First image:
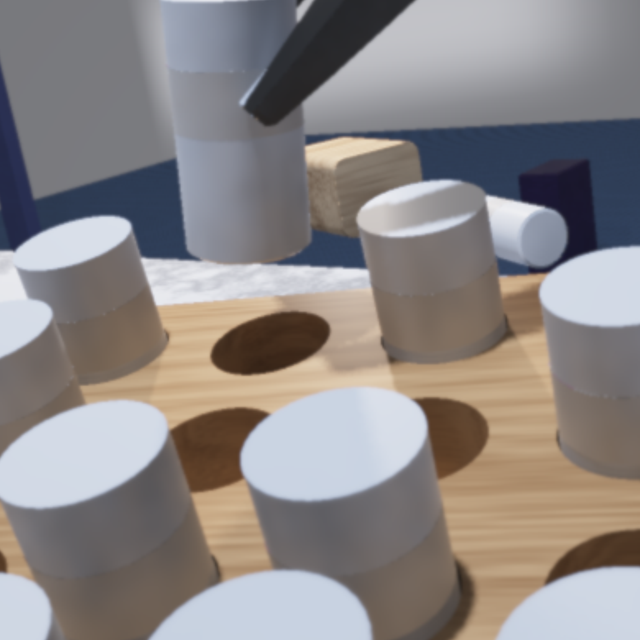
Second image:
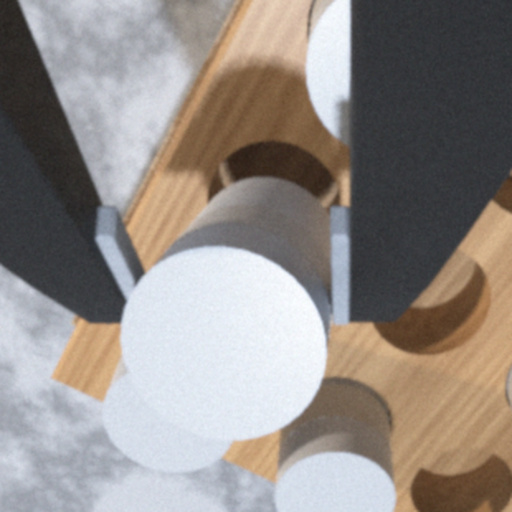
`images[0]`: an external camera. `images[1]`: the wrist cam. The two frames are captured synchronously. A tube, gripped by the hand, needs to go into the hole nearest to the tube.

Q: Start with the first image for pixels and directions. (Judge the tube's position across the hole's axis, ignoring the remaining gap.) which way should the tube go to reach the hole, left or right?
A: left

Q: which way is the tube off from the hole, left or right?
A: right

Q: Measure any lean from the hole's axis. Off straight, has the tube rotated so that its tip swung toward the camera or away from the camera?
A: Toward the camera

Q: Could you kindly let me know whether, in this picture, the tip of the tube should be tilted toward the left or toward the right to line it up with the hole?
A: The tip should be tilted toward the right.

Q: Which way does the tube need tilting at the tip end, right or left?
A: Right

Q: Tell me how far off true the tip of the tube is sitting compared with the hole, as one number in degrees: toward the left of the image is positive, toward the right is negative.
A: 10°
